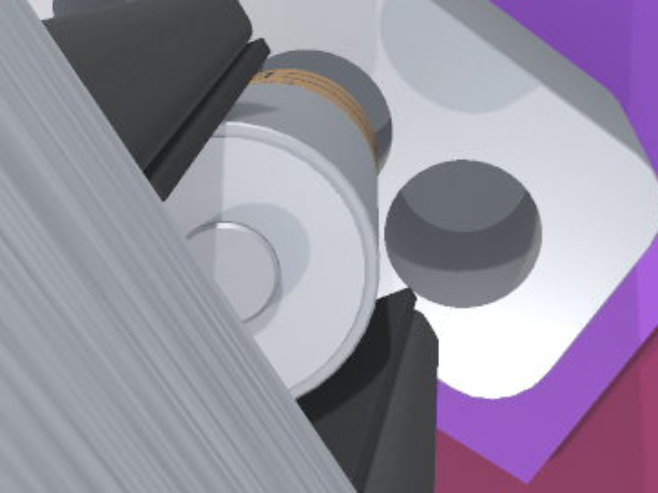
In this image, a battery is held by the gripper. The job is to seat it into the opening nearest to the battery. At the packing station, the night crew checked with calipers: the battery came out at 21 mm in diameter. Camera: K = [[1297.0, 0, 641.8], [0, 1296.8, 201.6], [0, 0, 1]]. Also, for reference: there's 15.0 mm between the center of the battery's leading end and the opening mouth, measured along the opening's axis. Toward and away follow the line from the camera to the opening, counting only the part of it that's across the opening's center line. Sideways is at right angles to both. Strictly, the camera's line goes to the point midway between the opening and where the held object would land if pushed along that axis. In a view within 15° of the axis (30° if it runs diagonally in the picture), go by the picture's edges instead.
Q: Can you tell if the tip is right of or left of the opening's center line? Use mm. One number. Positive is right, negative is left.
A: -0.9

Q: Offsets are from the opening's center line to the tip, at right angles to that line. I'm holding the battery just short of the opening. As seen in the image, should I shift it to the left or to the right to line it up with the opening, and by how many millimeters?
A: To the right, 0.9 mm

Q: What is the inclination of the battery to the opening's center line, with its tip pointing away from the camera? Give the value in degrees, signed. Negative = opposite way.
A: 9
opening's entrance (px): (309, 130)
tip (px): (289, 155)
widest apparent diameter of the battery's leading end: 178 px
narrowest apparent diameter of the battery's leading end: 170 px
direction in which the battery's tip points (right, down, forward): [-0.20, -0.15, 0.97]
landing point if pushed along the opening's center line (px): (303, 125)
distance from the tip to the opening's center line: 1.0 mm
